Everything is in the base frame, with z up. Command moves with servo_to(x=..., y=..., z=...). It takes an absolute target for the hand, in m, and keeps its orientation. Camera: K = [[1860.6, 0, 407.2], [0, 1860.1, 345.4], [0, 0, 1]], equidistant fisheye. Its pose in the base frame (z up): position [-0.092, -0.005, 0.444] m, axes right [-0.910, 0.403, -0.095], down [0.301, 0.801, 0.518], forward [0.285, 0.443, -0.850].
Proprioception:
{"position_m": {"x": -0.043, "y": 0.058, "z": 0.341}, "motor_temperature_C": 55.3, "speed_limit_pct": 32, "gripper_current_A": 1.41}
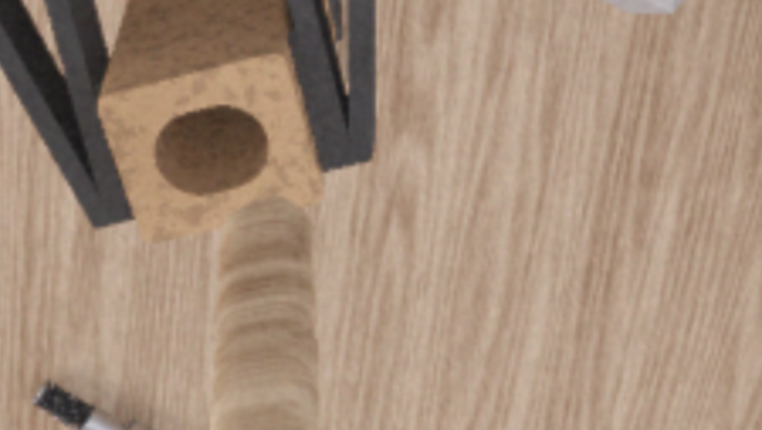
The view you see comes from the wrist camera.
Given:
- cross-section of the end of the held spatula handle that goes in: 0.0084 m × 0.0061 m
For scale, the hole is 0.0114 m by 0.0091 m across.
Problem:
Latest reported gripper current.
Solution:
1.41 A
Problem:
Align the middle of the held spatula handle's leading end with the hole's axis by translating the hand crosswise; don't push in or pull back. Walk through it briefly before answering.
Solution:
Now at {"x": -0.043, "y": 0.058, "z": 0.341}
Move by {"x": 0.004, "y": -0.005, "z": 0.001}
x: -0.043 + 0.004 = -0.039
y: 0.058 - 0.005 = 0.053
z: 0.341 + 0.001 = 0.342
Answer: servo_to(x=-0.039, y=0.053, z=0.342)
